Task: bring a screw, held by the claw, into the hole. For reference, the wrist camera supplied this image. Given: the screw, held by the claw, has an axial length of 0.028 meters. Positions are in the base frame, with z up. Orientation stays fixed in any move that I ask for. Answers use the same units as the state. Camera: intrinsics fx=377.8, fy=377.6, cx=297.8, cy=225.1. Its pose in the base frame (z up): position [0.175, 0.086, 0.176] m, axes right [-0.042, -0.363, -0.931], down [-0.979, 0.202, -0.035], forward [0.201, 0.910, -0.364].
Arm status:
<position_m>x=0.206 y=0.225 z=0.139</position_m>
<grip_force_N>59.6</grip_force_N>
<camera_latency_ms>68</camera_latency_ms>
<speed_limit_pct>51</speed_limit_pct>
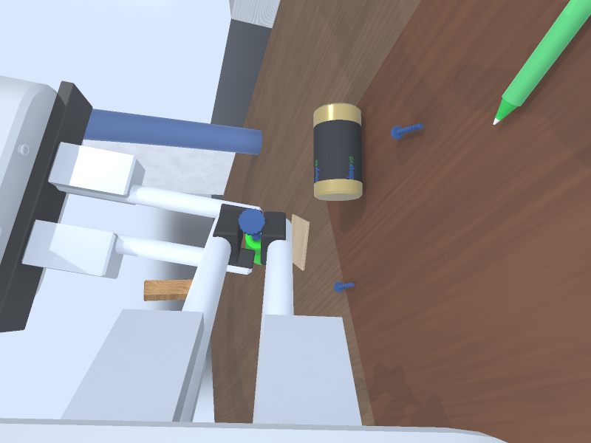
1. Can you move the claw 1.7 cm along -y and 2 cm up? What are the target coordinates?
x=0.206 y=0.208 z=0.159
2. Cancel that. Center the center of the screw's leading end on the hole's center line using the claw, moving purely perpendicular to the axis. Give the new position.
x=0.206 y=0.225 z=0.139
